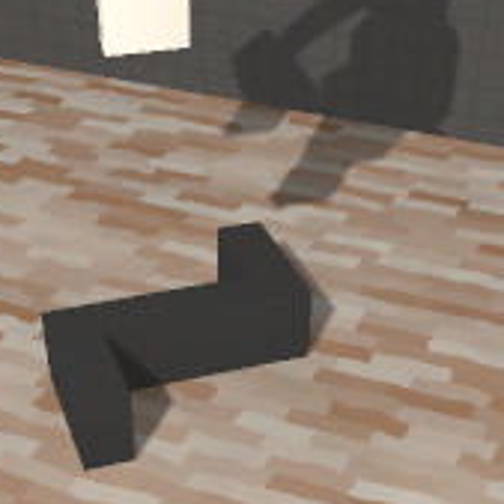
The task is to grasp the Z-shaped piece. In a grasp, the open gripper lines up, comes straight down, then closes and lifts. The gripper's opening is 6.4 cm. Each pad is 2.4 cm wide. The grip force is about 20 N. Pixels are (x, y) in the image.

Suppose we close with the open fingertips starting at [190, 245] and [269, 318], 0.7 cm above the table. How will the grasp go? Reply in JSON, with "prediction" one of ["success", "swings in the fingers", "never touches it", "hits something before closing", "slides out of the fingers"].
{"prediction": "hits something before closing"}
